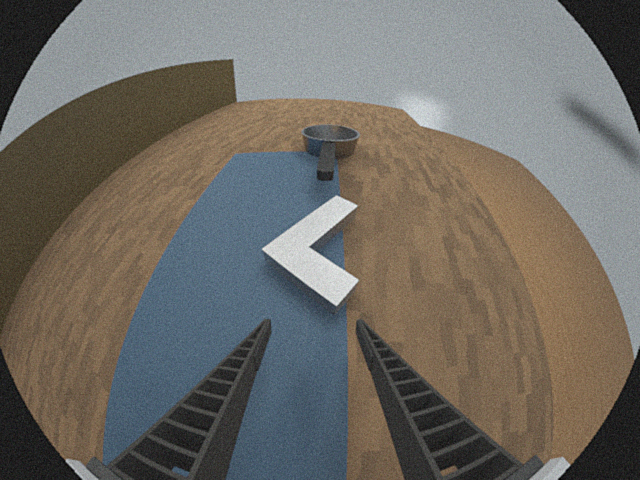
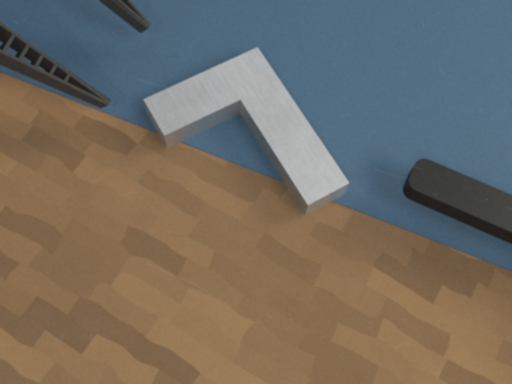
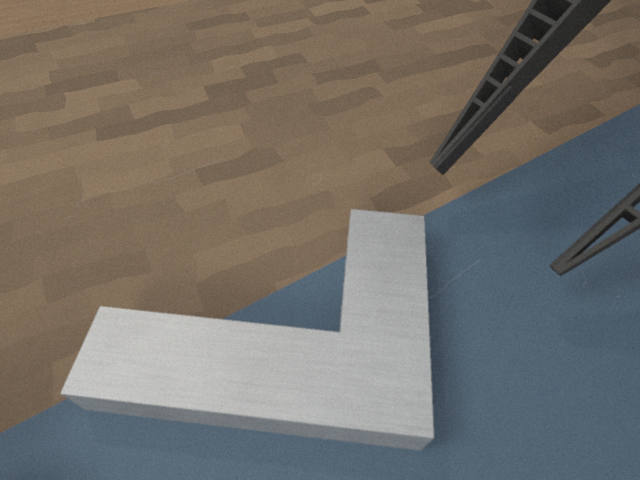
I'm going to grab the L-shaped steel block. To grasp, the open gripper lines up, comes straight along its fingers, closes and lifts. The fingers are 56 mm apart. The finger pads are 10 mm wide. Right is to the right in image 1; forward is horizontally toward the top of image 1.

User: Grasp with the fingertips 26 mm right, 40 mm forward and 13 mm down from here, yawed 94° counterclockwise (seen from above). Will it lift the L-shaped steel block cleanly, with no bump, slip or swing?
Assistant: No
